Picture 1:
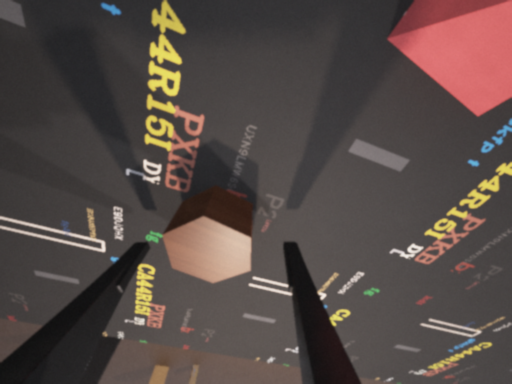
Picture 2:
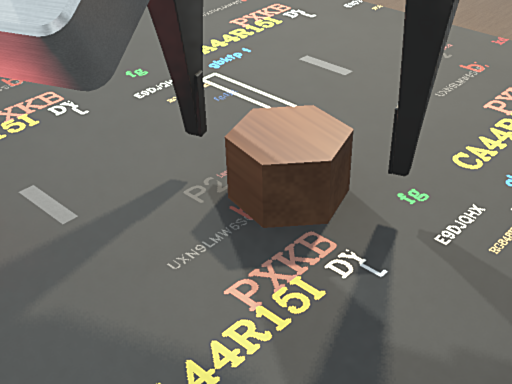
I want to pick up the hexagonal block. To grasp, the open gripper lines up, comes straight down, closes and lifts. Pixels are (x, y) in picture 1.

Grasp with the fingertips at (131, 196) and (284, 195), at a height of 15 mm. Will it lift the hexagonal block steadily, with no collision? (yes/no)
no
